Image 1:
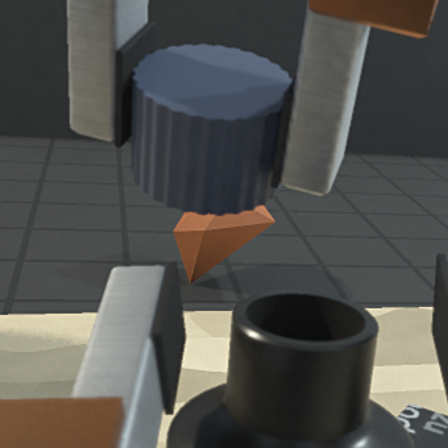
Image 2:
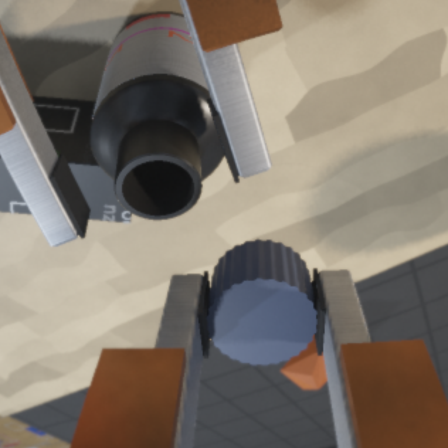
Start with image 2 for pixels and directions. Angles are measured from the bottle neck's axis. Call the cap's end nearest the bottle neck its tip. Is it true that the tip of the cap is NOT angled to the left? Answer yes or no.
yes
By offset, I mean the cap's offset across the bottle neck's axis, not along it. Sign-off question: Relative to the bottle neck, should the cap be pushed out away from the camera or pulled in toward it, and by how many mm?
In toward the camera, 28.1 mm
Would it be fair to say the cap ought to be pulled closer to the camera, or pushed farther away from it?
pulled
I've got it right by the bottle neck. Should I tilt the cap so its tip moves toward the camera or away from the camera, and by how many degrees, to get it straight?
Tip toward the camera, 18°
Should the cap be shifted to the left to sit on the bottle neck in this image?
Yes
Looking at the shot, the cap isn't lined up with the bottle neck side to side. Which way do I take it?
Left
